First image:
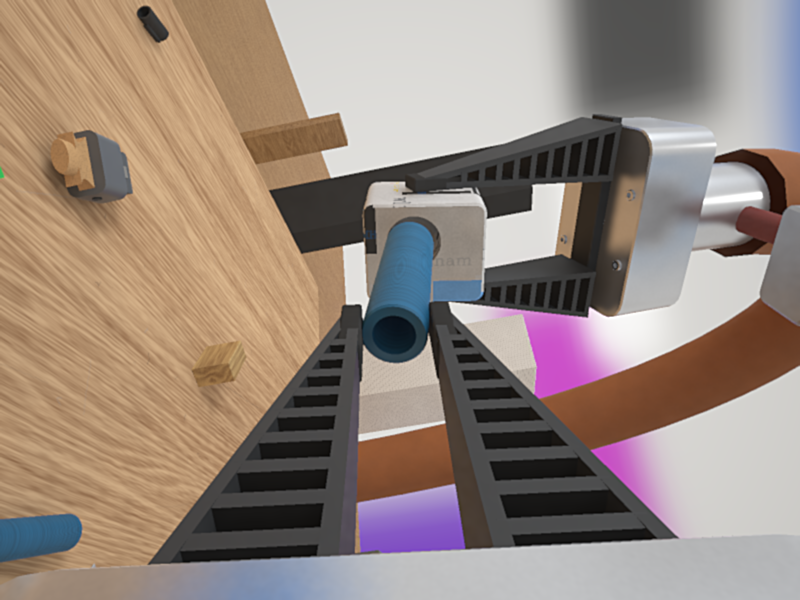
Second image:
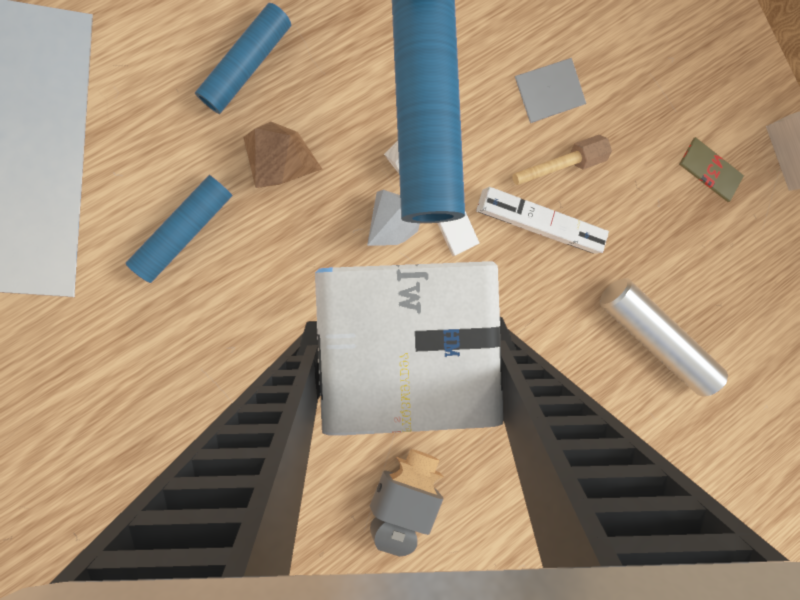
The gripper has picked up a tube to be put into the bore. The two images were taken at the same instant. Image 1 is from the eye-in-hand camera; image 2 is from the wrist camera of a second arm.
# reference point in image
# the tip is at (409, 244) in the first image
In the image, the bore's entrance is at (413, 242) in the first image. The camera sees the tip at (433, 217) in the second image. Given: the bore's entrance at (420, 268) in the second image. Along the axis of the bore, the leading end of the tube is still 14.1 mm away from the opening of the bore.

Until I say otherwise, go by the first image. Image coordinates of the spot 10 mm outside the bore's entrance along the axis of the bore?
(414, 251)
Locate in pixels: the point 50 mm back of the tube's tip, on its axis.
(399, 302)
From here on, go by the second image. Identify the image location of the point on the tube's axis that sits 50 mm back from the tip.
(425, 41)
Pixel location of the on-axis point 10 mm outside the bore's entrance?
(419, 232)
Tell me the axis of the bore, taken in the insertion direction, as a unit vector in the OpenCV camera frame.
[0.04, 1.00, 0.02]
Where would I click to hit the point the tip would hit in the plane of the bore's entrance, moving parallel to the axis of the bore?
(435, 268)
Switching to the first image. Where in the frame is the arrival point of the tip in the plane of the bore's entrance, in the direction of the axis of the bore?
(409, 232)
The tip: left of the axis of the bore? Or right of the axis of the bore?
left
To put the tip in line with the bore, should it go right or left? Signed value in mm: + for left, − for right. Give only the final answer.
-1.6
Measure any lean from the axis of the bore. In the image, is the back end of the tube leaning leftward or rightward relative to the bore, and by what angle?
Leftward, 3°
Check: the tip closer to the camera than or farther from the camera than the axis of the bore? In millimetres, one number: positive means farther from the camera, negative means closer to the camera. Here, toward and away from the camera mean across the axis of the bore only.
-4.2
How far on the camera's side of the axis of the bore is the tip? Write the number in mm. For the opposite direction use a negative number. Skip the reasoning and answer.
4.2
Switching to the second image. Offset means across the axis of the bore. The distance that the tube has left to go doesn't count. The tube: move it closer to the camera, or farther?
Closer
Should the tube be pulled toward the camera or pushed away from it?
pulled
